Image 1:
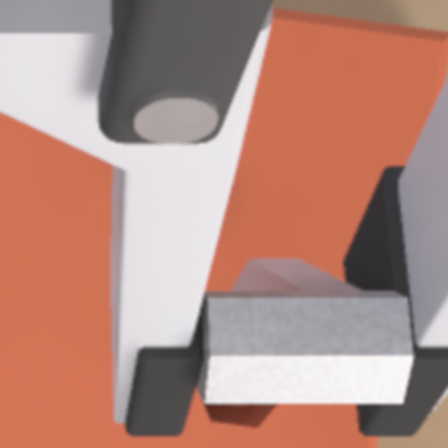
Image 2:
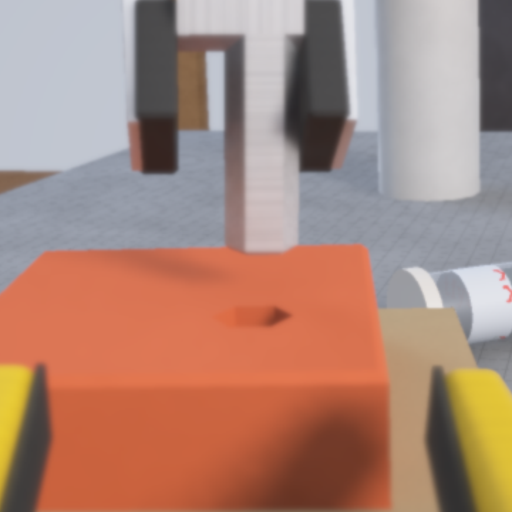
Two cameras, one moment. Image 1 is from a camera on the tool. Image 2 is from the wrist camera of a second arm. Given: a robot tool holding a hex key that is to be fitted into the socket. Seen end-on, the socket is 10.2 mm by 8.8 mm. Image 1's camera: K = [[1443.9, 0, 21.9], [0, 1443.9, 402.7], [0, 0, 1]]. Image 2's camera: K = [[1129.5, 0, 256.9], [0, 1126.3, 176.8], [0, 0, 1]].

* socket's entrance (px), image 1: [240, 384]
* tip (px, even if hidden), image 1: [271, 299]
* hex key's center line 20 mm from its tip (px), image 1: [310, 327]
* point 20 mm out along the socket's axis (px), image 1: [265, 421]
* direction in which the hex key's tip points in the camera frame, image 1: [0.00, -0.19, 0.98]
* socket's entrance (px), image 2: [252, 316]
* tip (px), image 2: [261, 248]
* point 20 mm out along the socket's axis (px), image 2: [246, 155]
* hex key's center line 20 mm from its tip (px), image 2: [261, 96]
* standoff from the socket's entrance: 6.2 mm
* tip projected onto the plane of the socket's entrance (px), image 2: [263, 294]
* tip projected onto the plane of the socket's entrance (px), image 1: [263, 292]

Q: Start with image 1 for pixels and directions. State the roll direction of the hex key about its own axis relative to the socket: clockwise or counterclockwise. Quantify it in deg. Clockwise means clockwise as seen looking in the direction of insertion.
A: 7.7° counterclockwise

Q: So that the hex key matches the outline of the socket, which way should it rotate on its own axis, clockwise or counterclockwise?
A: clockwise

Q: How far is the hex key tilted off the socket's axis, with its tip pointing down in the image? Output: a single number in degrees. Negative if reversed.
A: -0.5

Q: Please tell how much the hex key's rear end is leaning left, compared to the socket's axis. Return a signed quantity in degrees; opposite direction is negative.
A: -2.1

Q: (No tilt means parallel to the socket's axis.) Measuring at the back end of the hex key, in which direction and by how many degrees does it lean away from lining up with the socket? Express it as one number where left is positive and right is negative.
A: -2.1°

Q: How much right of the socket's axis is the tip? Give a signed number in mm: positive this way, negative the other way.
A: 2.1

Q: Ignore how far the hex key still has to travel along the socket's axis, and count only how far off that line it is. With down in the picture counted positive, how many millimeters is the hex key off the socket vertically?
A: -9.8 mm

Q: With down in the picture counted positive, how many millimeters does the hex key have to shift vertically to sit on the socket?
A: 9.8 mm

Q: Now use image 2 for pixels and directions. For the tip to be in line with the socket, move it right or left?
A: left

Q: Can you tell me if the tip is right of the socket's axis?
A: yes
